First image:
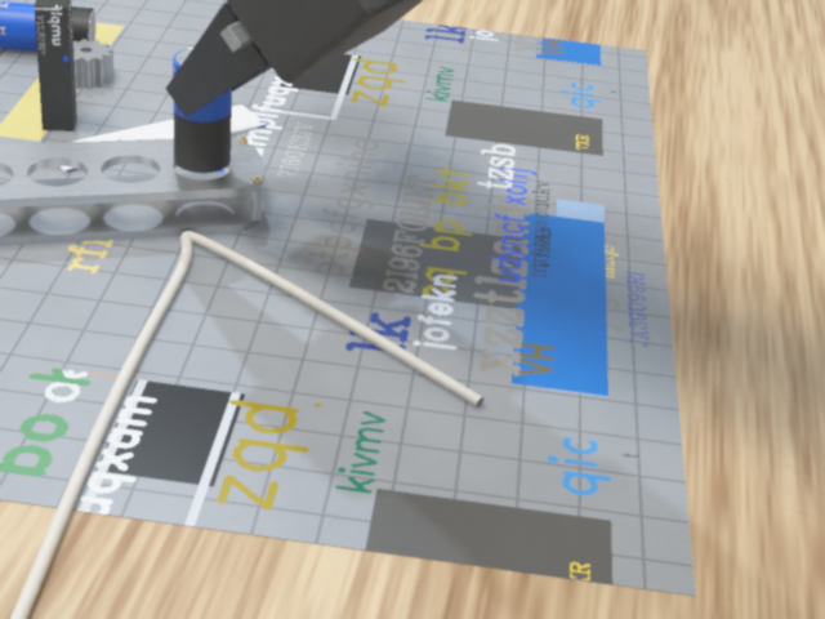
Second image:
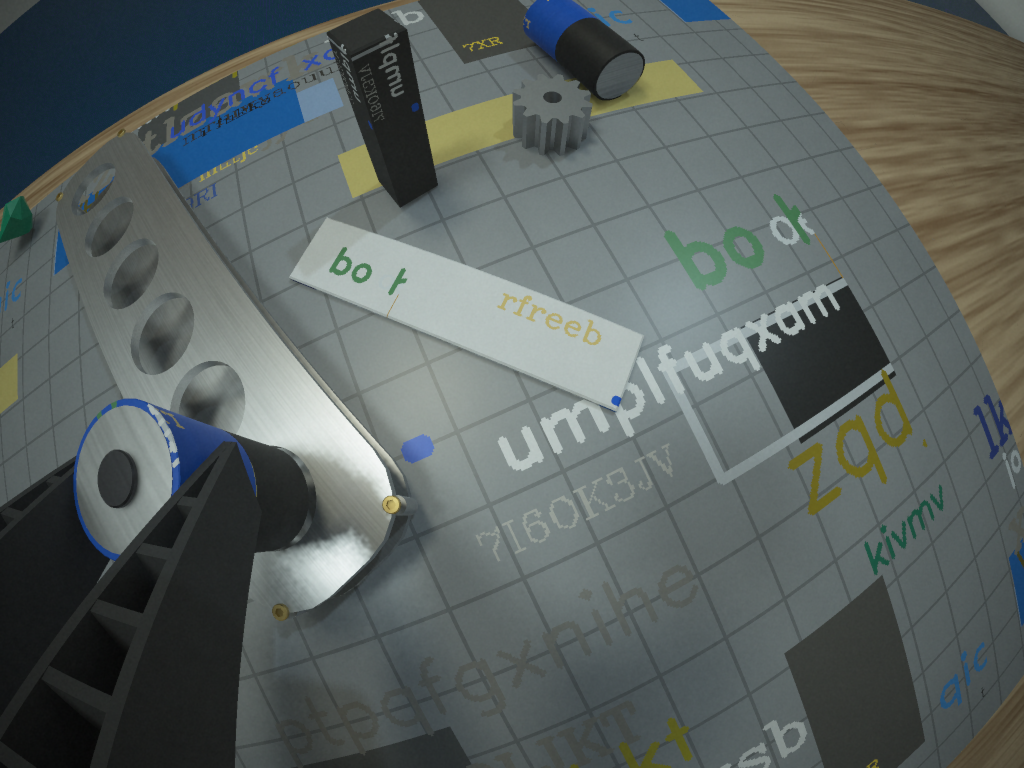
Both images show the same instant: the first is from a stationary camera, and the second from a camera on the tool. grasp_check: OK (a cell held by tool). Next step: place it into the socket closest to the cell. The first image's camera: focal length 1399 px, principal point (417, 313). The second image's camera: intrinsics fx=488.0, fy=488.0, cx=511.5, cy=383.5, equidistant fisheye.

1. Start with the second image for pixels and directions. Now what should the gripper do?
It's lined up and straight, so push it straight in.
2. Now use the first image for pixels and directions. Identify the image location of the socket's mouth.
(202, 165)
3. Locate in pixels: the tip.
(202, 160)
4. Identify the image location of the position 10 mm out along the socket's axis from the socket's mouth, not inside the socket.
(202, 146)
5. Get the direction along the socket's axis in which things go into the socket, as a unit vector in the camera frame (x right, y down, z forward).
[-0.09, 0.83, 0.55]
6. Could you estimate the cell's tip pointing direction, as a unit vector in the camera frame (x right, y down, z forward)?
[-0.09, 0.83, 0.55]
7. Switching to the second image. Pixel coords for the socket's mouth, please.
(268, 498)
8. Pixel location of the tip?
(262, 498)
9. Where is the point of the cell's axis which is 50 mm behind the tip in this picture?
(119, 479)
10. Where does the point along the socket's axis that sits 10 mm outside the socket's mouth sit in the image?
(249, 496)
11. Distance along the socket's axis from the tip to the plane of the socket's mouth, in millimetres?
3.0 mm
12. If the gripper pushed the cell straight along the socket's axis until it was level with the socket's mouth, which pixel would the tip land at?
(268, 498)
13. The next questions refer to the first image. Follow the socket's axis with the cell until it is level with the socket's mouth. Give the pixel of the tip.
(202, 166)
